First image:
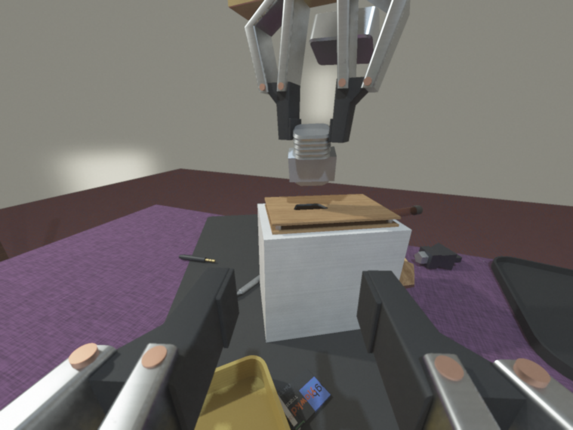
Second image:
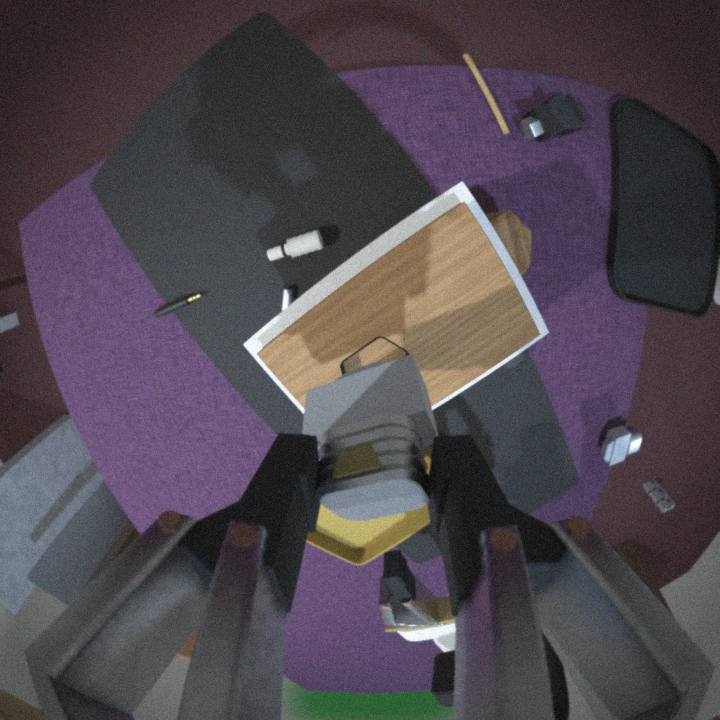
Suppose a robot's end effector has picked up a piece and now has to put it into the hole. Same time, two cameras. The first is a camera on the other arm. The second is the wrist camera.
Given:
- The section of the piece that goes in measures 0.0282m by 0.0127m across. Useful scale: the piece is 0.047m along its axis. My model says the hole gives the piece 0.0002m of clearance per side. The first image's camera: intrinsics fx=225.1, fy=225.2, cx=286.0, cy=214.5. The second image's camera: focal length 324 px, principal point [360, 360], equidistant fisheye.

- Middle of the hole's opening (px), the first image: [309, 206]
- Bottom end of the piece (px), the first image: [311, 182]
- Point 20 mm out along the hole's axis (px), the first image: [310, 184]
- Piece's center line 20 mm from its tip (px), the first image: [311, 162]
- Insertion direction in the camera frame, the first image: [-0.02, 0.93, 0.37]
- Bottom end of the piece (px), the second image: [366, 375]
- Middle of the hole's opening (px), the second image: [370, 363]
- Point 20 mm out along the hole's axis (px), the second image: [369, 384]
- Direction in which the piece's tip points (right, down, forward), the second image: [-0.04, -0.67, 0.75]
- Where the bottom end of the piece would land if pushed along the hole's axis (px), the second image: [367, 354]
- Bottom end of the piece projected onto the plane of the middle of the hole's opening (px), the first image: [310, 205]

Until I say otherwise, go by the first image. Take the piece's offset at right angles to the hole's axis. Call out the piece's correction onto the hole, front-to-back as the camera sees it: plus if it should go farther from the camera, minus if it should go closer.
-4 mm

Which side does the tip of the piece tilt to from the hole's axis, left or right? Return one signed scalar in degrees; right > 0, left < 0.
2

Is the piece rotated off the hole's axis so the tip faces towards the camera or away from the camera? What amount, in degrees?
21° away

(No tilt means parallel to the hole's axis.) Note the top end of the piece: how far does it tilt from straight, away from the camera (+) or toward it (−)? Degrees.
-21°

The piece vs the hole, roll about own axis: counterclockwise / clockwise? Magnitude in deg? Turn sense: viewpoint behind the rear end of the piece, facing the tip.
13° clockwise

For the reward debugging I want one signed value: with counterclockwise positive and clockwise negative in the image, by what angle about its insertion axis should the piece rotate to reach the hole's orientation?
13°

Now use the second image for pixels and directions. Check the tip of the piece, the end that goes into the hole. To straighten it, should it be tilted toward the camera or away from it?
Away from it

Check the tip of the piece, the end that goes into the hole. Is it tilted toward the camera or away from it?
Toward the camera
